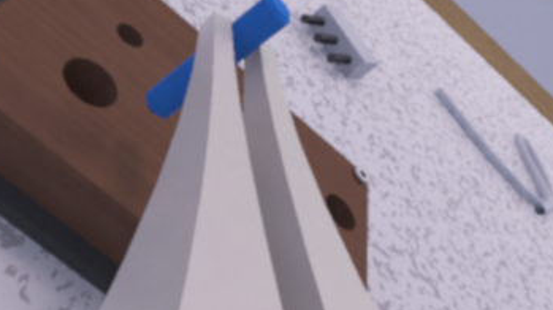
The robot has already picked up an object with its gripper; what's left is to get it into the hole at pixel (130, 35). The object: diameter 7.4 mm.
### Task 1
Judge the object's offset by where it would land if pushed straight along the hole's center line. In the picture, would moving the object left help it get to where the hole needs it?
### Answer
Yes

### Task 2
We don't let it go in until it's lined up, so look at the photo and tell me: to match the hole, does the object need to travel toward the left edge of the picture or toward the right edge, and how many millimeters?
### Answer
Toward the left edge, 16 mm

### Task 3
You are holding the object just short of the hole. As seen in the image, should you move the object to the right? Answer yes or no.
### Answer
No

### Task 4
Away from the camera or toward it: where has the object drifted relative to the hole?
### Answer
Toward it

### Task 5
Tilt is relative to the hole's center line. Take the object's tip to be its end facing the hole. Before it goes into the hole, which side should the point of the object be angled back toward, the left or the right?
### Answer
It should be angled back toward the right.

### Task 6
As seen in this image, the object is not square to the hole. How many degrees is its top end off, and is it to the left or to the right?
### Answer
6 degrees, to the right
